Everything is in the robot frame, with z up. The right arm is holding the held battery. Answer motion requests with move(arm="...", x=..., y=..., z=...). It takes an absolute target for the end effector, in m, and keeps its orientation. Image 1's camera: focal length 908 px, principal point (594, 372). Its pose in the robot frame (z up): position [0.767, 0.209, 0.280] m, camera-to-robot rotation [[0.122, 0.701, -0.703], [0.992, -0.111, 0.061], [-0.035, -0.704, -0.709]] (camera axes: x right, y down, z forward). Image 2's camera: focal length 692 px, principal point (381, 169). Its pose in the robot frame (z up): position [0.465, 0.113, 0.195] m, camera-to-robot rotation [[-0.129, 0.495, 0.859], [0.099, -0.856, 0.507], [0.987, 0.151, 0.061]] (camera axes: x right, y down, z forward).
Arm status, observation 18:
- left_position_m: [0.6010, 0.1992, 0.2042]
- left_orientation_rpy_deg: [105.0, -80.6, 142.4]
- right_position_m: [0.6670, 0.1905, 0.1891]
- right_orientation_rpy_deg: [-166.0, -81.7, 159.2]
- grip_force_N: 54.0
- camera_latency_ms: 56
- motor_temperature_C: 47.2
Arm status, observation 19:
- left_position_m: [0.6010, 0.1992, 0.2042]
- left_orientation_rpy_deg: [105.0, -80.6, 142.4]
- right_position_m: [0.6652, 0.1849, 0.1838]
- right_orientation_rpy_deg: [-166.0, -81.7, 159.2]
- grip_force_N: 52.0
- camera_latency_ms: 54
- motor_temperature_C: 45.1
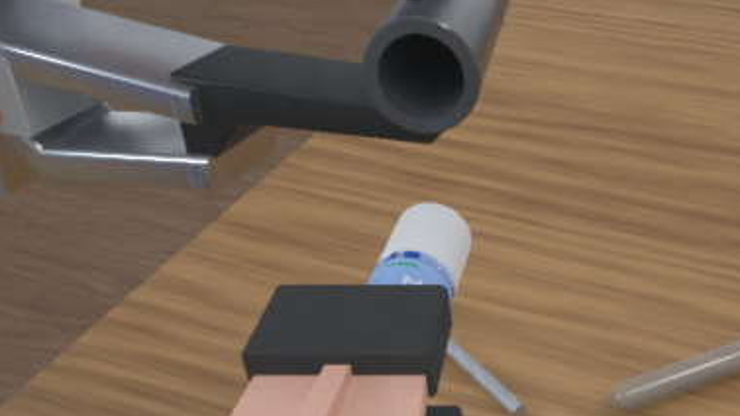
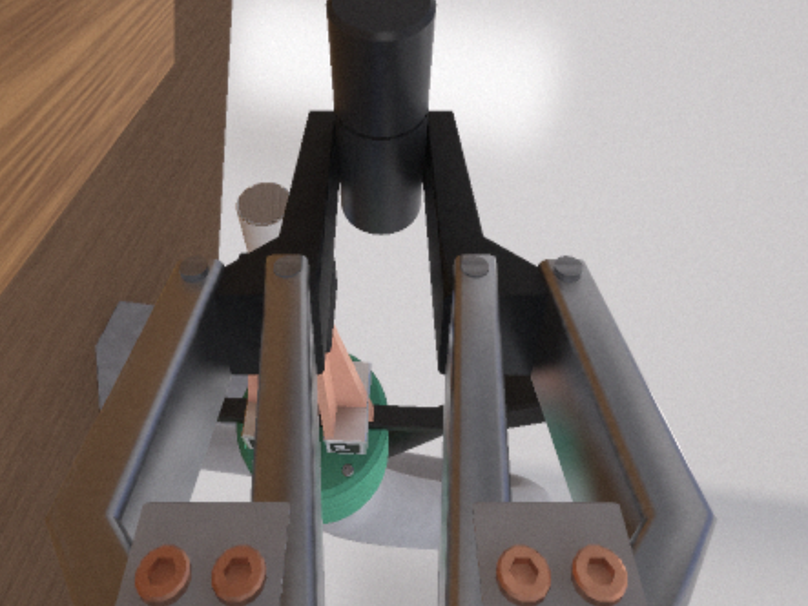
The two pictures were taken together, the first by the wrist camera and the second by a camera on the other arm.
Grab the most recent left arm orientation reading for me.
[105.0, -80.6, 142.4]
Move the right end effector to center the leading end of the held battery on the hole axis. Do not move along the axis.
move(arm="right", x=0.6613, y=0.1871, z=0.2132)
